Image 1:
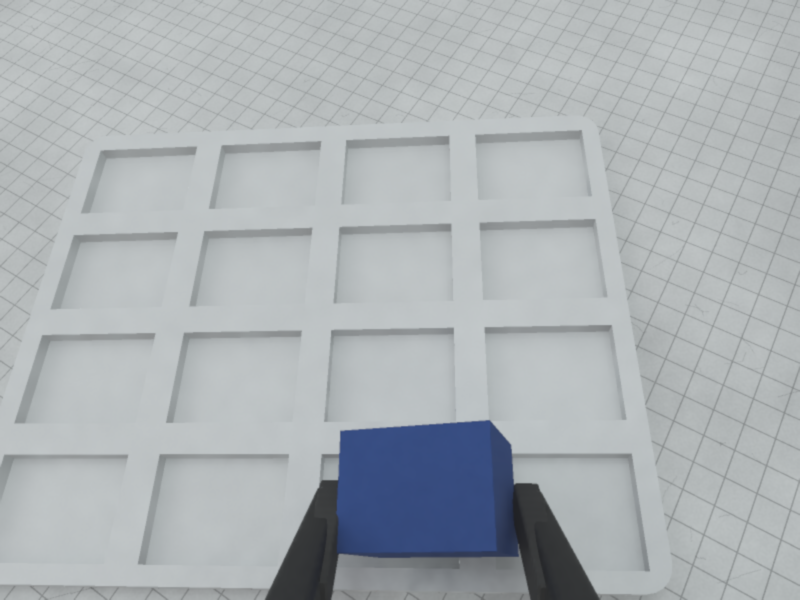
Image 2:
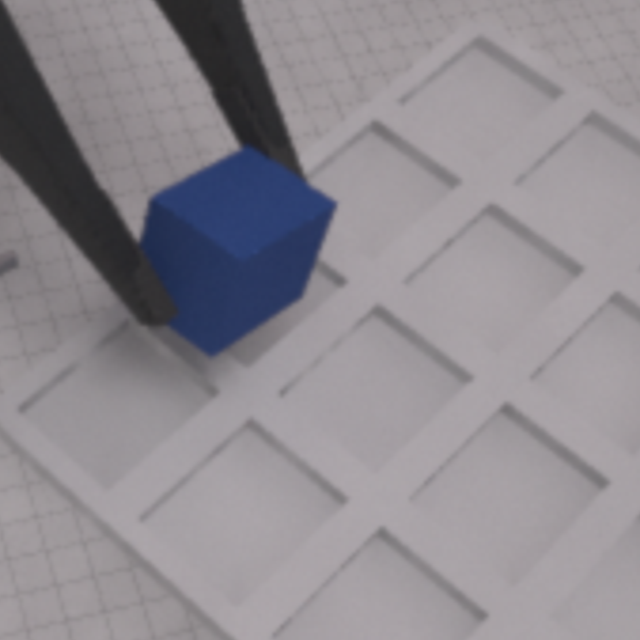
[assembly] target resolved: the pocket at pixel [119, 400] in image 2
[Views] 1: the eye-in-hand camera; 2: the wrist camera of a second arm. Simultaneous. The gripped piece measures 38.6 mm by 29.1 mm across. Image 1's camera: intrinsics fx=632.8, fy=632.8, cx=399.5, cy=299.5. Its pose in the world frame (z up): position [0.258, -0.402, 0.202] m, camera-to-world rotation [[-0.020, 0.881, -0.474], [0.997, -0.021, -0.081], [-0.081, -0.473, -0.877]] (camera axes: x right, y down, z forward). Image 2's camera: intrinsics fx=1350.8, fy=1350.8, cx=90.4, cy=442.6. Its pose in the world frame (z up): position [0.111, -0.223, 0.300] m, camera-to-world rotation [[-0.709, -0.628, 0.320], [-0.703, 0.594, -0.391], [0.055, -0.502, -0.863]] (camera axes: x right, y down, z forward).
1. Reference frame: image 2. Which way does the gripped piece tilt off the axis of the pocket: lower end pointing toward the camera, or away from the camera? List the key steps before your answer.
Lower end at [215, 296]
30 mm back along its center line: [244, 203]
If it were straight, that would be at [232, 222]
The difference has a component of 22.8 px away from the camera
At about 3.19 px/mm, that's 22.8 / 3.19 = 7.1 mm
Its top leans asin(7.1 / 30) = 14° that way, so its lower end points toward the camera
Answer: toward
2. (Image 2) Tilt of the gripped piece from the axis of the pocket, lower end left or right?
left
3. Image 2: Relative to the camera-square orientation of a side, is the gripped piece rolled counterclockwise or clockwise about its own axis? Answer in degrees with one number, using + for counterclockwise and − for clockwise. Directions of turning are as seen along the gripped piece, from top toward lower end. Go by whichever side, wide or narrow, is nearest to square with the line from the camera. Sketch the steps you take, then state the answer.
Across its lower end, its midline runs from [173, 266] to [258, 327]
Square to the camera, that would run from [161, 280] to [269, 313]
So it's rolled about 29° clockwise
Answer: -29
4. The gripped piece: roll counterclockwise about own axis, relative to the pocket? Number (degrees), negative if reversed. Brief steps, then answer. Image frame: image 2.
Across its lower end, its midline runs from [173, 266] to [258, 327]
Matched to the pocket, that would run from [173, 266] to [258, 327]
So it's rolled about 0°
Answer: 0
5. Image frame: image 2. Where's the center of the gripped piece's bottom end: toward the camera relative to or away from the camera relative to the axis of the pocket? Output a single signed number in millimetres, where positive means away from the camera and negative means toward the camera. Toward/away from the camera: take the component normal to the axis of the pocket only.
28.8
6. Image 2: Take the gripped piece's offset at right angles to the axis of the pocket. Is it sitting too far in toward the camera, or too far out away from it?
Too far out away from it
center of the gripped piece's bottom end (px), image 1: [446, 501]
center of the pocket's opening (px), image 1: [566, 509]
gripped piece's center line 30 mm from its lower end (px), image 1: [414, 487]
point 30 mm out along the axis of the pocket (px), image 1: [584, 487]
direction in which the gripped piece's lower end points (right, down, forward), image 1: [0.32, 0.39, 0.87]
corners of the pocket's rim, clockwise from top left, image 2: [15, 408], [130, 316], [221, 392], [107, 491]
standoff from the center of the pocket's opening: 12.2 mm
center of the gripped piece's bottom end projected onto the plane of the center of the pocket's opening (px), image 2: [209, 324]
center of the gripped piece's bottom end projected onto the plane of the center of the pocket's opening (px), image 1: [446, 509]
